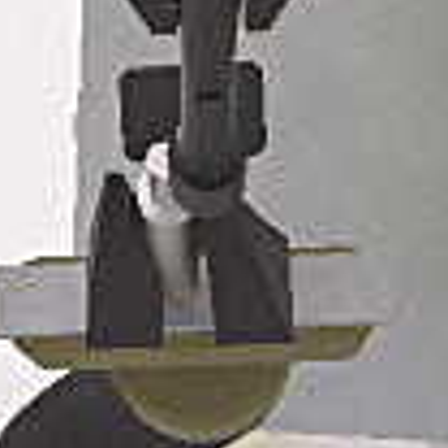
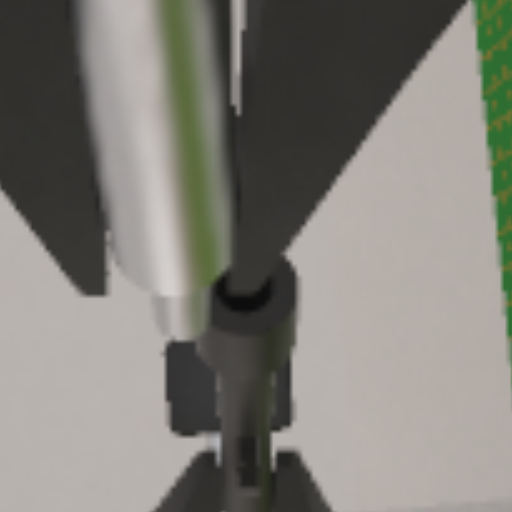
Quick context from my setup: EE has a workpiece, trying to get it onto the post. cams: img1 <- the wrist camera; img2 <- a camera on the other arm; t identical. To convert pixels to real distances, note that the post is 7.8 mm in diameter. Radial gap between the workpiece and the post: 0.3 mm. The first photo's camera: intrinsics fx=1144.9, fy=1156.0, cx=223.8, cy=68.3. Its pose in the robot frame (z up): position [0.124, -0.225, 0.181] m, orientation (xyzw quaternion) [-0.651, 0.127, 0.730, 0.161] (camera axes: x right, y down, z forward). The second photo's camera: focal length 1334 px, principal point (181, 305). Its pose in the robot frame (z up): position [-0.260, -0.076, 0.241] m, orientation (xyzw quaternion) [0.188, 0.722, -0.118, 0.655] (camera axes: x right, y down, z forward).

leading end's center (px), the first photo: (207, 181)
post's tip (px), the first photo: (165, 160)
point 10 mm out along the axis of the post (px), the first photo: (163, 143)
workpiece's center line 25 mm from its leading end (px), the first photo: (207, 128)
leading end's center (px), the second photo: (244, 286)
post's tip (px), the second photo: (182, 314)
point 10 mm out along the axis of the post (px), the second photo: (185, 343)
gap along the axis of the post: 7.5 mm
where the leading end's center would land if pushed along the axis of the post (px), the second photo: (244, 263)
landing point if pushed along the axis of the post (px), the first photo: (206, 192)

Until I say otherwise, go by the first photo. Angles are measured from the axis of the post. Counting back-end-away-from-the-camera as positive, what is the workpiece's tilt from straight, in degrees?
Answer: 4 degrees

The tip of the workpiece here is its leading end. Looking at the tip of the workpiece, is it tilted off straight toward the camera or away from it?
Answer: Toward

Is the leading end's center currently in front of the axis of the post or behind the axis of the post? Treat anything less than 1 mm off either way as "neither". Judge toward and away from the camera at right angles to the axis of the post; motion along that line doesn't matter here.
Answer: in front

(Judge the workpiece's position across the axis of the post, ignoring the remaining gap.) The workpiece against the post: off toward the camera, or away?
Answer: toward the camera

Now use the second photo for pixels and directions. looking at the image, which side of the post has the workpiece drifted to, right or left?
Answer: right

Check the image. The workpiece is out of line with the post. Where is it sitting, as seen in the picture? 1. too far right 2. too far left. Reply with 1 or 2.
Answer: 1
